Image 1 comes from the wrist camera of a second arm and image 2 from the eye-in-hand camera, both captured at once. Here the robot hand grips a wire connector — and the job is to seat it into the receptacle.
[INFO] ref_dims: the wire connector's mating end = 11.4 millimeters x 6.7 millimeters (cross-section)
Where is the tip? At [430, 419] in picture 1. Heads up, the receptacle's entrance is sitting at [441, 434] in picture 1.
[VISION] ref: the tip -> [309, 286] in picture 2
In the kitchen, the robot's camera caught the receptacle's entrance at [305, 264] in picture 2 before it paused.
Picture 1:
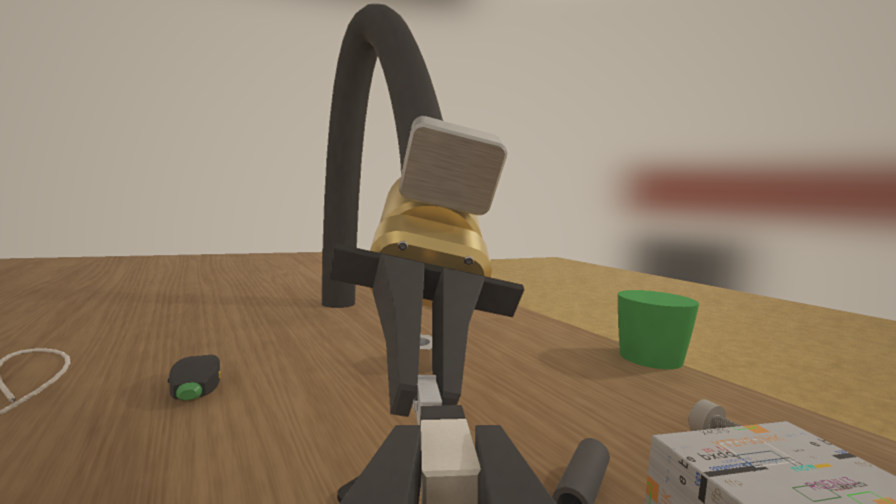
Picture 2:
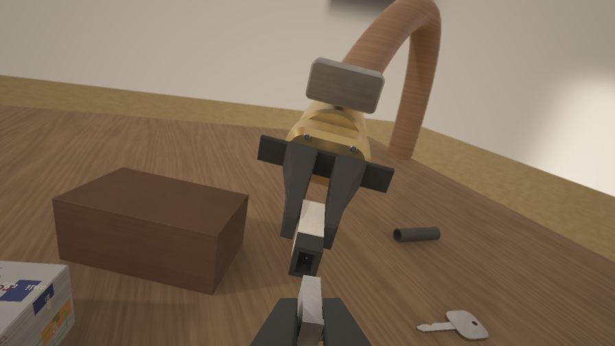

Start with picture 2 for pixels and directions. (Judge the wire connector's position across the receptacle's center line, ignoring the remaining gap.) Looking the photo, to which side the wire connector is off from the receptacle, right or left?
Right

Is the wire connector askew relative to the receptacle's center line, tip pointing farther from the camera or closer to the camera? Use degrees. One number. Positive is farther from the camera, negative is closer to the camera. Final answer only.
+4

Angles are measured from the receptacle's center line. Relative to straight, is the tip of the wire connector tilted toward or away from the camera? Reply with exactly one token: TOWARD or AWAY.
AWAY

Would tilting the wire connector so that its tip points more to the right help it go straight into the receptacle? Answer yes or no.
yes

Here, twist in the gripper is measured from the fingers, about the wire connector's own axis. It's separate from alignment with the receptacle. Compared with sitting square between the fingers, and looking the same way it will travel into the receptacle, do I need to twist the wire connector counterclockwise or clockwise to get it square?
counterclockwise

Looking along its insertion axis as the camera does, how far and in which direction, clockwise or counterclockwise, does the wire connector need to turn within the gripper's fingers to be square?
It needs to turn 11° counterclockwise in the fingers.

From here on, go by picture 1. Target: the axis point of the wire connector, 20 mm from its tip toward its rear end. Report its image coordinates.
[425, 394]

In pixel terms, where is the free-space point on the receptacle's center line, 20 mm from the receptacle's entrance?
[437, 409]

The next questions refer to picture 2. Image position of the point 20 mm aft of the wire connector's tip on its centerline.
[309, 331]

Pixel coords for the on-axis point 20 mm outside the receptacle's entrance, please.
[300, 302]

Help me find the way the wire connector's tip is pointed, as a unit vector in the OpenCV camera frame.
[0.00, -0.40, 0.92]

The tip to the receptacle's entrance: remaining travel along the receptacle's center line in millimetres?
12 mm

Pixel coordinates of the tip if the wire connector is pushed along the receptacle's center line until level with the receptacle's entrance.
[311, 265]

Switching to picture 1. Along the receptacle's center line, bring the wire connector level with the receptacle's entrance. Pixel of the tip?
[432, 434]

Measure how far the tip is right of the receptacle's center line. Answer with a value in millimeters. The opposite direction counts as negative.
-3

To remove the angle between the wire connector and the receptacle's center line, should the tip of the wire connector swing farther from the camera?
no

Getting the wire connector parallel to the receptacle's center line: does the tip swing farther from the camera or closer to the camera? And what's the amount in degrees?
closer, 4°
